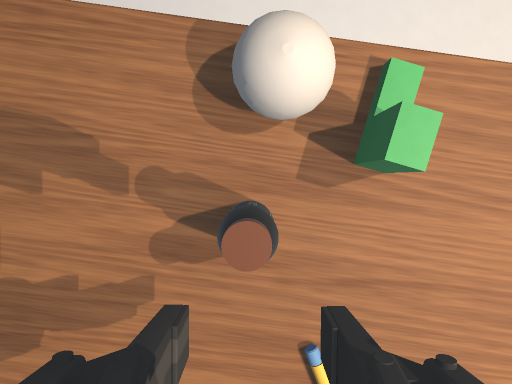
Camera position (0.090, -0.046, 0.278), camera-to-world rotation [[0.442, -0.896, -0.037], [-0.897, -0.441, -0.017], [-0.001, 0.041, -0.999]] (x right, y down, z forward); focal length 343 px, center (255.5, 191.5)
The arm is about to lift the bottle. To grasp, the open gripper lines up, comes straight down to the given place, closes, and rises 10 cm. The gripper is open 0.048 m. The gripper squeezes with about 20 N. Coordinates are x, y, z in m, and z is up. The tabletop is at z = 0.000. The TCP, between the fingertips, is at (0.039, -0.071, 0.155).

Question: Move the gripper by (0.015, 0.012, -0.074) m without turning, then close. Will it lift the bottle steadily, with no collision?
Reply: Yes.

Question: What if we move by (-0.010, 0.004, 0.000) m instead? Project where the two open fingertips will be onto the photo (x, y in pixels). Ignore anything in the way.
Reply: (168, 351) and (299, 352)

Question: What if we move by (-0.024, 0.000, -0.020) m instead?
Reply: (174, 358) and (286, 359)

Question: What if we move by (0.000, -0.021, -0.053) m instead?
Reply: (245, 302) and (337, 303)

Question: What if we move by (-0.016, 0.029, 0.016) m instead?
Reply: (74, 356) and (225, 357)
